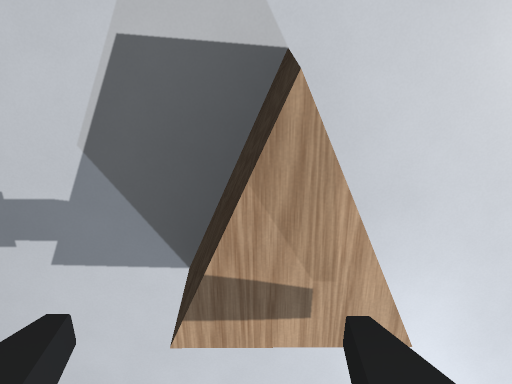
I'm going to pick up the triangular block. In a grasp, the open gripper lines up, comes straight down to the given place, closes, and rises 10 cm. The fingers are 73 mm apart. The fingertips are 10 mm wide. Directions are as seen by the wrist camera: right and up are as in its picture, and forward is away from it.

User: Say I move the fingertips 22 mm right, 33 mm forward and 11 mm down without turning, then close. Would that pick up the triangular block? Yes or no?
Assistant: No
